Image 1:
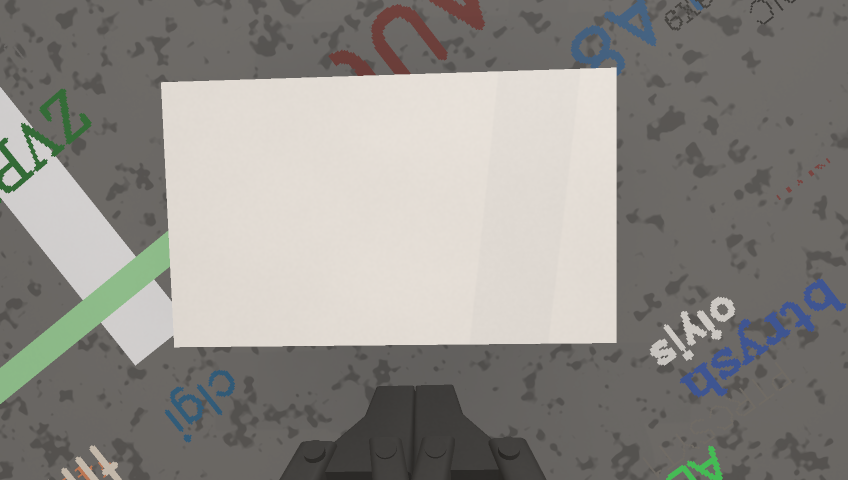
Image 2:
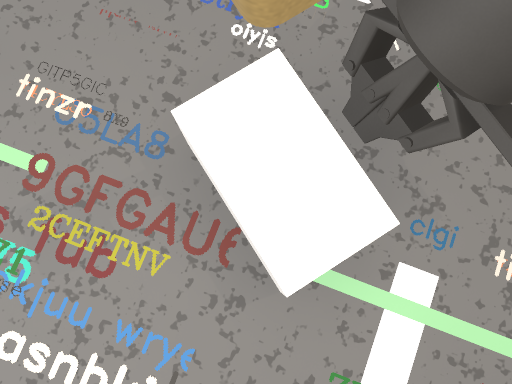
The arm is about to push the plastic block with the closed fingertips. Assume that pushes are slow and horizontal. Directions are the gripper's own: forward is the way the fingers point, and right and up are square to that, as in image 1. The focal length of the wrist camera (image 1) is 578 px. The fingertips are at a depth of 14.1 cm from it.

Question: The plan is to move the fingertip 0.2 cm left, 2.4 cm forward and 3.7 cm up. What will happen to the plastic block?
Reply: It slides along with almost no turn.

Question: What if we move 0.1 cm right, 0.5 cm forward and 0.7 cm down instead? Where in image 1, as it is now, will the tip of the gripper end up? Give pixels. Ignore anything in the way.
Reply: (425, 413)

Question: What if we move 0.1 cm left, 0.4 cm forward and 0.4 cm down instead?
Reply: (415, 408)

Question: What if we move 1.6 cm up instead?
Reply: (413, 367)

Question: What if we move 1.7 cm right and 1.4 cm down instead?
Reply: (487, 444)

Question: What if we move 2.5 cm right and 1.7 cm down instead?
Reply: (517, 450)
